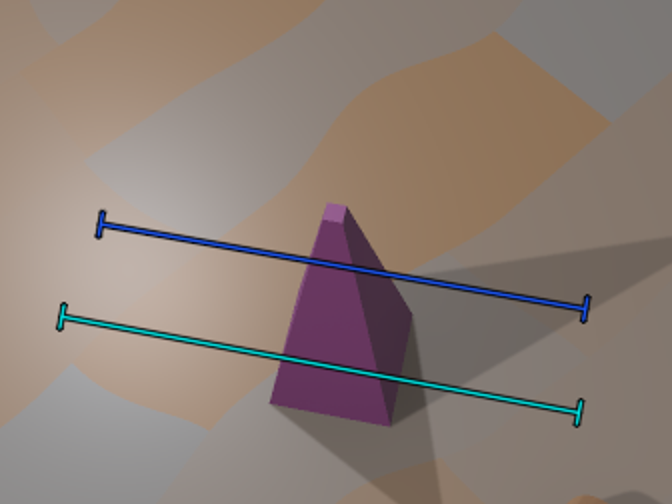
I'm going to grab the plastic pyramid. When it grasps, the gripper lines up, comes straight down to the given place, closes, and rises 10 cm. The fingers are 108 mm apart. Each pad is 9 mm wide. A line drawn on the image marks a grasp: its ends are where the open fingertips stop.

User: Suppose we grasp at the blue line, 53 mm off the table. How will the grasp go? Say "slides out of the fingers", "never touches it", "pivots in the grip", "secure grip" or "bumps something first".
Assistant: secure grip
